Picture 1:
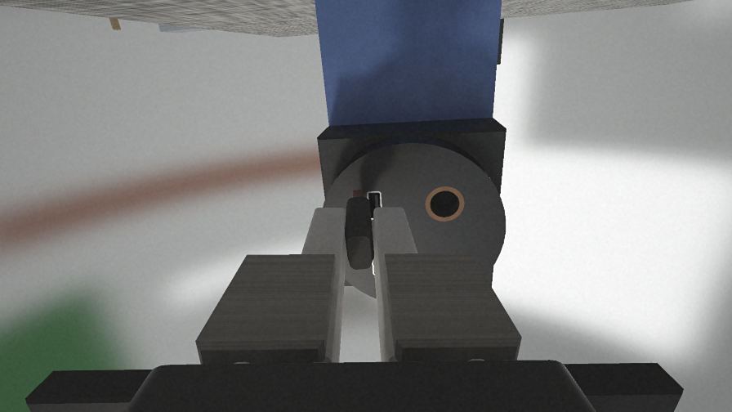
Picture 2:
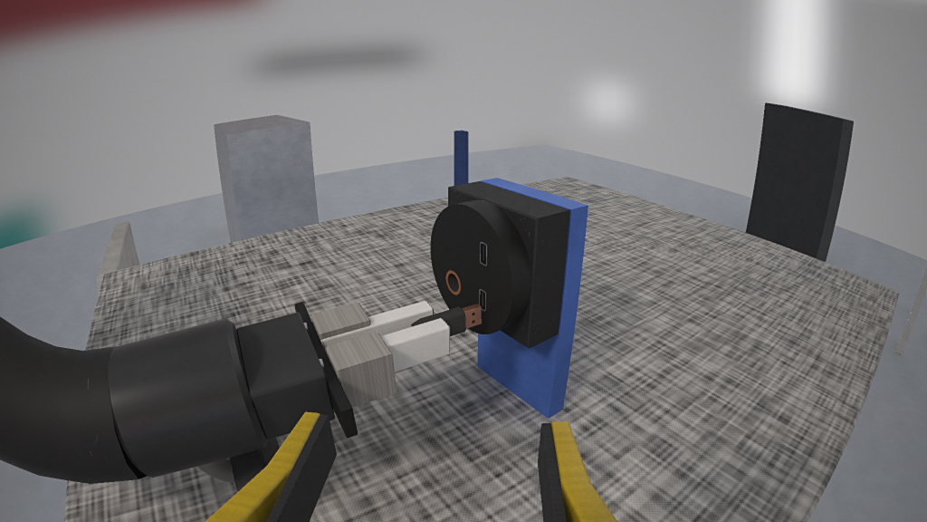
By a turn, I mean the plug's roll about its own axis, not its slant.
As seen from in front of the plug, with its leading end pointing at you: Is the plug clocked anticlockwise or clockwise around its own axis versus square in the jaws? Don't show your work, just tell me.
clockwise

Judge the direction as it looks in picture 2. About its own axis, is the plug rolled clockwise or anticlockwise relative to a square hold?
anticlockwise

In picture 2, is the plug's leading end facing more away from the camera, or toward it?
away
